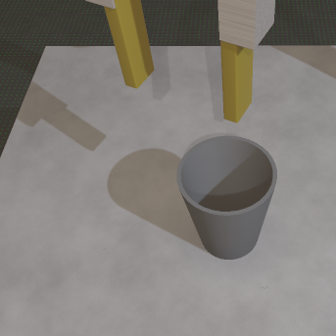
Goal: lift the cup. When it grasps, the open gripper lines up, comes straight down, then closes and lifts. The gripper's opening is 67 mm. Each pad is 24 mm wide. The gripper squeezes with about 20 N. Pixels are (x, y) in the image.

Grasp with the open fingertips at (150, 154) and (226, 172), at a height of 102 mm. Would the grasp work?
No.
